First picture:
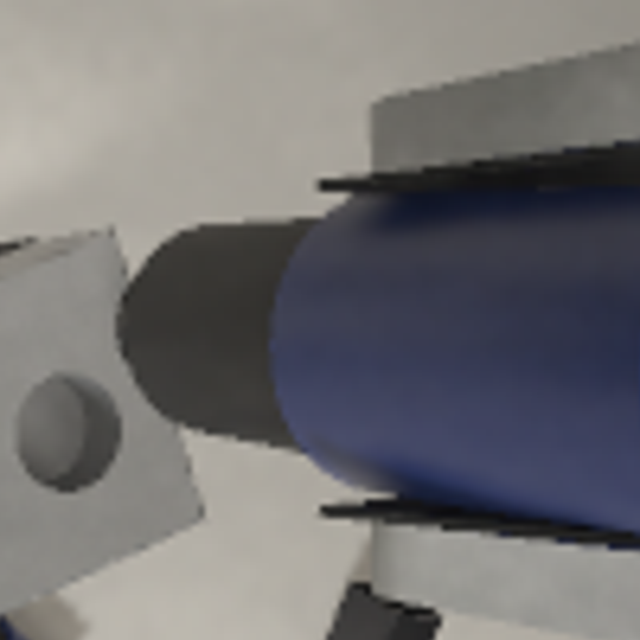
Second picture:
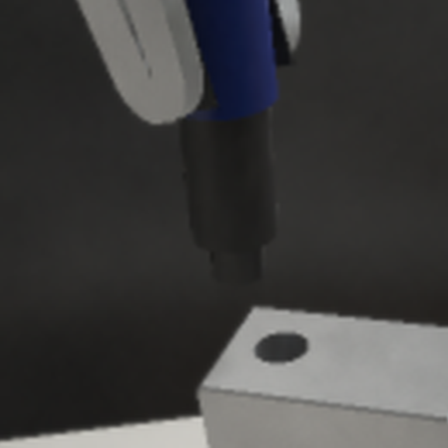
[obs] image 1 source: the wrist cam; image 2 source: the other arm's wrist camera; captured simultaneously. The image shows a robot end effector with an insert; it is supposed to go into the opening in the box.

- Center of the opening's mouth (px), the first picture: [68, 432]
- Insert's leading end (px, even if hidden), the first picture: [166, 325]
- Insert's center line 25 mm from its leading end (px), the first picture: [310, 335]
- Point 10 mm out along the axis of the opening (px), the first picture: [109, 437]
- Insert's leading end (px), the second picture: [238, 274]
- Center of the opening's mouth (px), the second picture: [281, 347]
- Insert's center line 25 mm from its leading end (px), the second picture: [227, 157]
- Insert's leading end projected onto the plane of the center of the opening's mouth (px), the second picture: [253, 372]
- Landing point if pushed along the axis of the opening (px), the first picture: [59, 329]
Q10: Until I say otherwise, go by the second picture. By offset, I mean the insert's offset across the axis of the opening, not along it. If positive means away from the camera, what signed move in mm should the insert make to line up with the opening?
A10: +8.5 mm
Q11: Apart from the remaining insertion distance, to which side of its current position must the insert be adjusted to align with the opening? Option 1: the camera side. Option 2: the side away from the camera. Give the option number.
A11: 2
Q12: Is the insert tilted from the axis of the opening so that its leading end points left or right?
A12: Left
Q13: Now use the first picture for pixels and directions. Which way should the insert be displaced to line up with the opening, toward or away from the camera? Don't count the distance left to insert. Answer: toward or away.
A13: away
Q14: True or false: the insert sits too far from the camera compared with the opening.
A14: False
